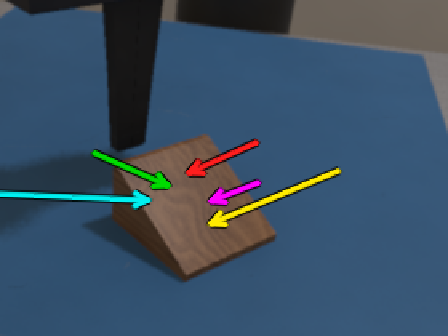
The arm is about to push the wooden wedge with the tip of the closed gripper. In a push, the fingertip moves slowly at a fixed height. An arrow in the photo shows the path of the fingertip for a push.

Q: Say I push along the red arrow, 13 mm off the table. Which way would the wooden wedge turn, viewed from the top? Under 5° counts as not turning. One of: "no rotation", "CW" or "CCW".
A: CCW
